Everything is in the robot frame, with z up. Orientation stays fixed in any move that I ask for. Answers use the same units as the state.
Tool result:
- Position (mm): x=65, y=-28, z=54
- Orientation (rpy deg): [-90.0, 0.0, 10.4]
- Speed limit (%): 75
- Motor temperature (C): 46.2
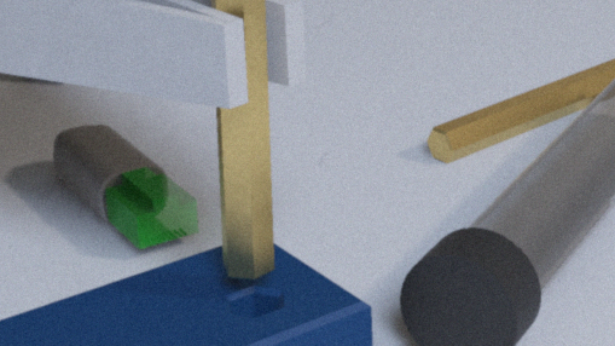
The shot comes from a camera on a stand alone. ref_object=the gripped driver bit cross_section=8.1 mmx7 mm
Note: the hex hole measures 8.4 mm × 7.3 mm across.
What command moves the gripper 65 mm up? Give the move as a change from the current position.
x=0, y=0, z=65
